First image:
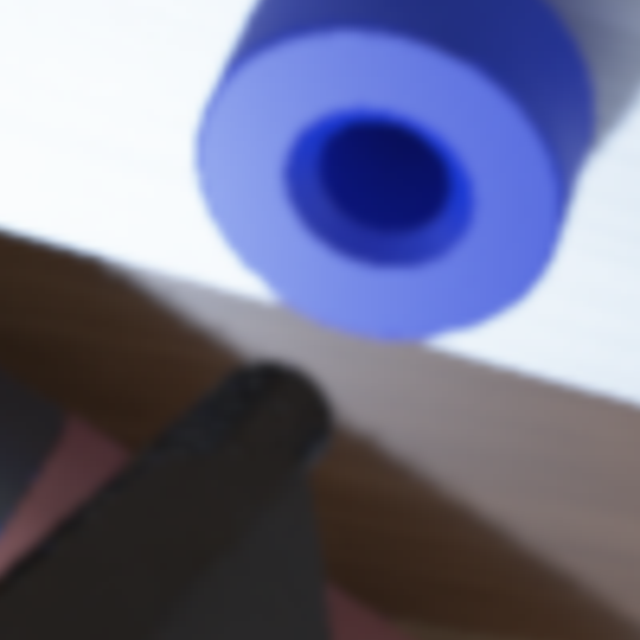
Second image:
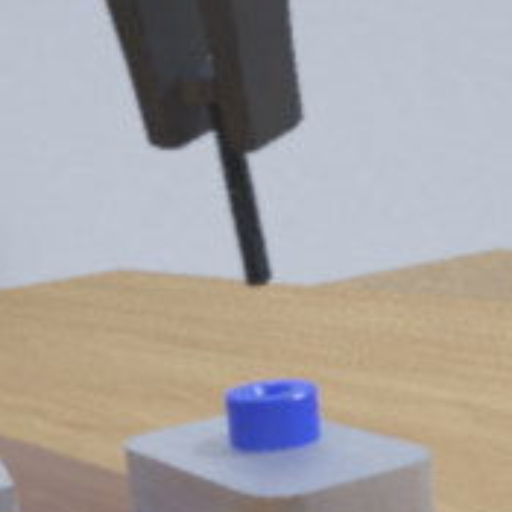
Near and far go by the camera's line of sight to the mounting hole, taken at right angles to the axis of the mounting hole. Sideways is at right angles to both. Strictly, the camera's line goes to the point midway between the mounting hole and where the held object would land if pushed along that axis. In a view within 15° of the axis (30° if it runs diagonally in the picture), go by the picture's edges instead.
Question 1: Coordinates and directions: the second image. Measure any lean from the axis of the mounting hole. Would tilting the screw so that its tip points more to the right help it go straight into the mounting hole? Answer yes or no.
no

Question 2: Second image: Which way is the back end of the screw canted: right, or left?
It's canted left.

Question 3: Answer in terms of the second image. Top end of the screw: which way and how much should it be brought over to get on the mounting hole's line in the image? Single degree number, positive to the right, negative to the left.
6°

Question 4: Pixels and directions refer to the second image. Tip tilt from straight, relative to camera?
14° away from the camera.

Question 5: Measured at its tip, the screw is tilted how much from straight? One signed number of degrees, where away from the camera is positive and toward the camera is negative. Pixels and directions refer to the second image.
+14°

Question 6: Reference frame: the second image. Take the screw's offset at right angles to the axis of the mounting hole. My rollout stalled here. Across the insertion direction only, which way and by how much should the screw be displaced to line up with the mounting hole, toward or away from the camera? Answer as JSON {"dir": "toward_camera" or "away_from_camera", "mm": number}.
{"dir": "away_from_camera", "mm": 1}

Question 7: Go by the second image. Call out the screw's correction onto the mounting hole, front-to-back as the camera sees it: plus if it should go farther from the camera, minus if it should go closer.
+1 mm

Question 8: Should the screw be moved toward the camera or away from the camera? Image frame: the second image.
away from the camera
